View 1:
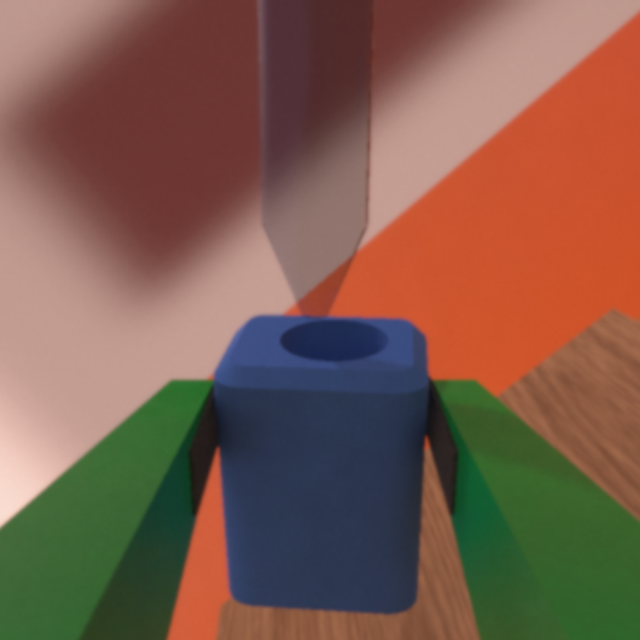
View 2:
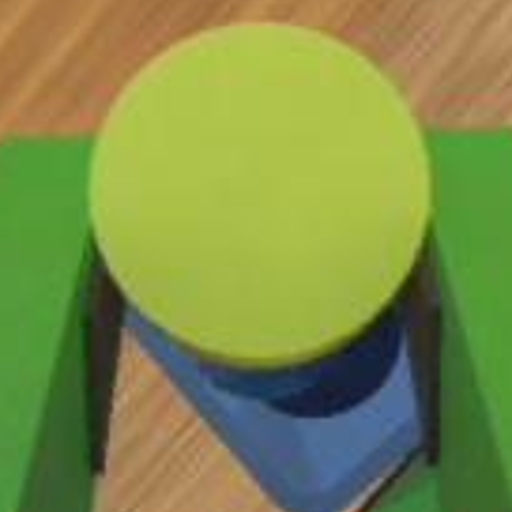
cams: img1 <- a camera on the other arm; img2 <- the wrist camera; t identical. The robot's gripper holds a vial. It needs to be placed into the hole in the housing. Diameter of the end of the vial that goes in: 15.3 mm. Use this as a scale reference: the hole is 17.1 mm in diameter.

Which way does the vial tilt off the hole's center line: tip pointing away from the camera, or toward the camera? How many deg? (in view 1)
Toward, 4 deg

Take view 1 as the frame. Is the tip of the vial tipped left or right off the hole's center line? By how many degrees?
Left, 1 deg

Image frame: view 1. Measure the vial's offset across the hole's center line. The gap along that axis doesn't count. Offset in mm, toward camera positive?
3.1 mm
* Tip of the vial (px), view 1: [314, 315]
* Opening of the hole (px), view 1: [334, 339]
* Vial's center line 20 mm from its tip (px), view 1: [315, 179]
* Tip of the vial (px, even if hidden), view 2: [262, 325]
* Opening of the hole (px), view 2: [312, 325]
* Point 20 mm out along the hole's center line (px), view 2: [302, 311]
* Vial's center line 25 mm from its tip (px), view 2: [262, 292]
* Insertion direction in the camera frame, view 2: [0.02, 0.18, 0.98]
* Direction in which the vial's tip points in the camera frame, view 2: [-0.04, 0.22, 0.97]
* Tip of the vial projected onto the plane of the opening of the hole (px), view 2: [266, 328]
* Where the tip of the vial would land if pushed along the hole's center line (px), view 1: [315, 347]
